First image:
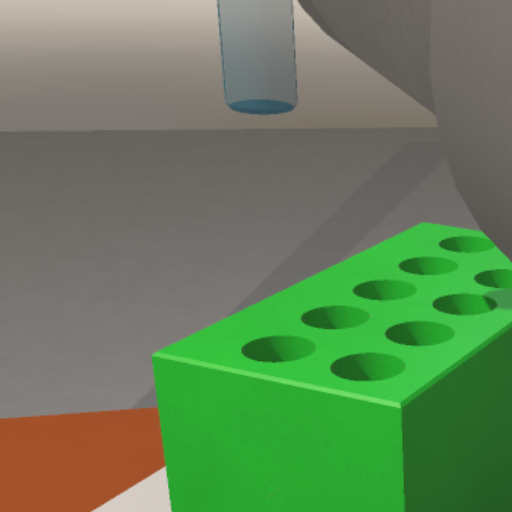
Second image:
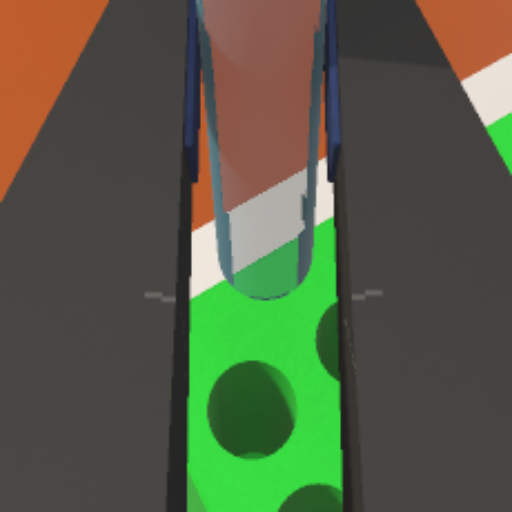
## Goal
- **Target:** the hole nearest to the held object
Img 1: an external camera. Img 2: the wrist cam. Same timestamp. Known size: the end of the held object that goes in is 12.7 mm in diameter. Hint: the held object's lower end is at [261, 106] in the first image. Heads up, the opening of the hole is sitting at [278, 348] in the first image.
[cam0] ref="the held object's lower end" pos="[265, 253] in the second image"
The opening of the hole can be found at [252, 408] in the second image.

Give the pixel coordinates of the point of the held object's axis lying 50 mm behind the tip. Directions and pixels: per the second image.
[262, 61]

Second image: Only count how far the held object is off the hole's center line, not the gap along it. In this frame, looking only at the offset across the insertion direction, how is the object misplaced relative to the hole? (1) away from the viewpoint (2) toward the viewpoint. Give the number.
1

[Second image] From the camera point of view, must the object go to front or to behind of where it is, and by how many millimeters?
To front, 3.9 mm

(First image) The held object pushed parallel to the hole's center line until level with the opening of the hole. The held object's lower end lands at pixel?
[280, 340]

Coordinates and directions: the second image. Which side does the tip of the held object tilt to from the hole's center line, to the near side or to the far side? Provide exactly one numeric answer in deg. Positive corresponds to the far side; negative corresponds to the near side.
3

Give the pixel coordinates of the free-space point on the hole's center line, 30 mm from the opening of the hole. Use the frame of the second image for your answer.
[250, 330]

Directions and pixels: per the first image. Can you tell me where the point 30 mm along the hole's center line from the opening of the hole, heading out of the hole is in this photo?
[266, 196]

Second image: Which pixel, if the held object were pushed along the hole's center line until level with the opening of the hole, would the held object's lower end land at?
[265, 381]

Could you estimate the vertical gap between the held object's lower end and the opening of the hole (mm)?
45.4 mm

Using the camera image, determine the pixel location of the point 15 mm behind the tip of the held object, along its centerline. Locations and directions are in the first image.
[256, 20]
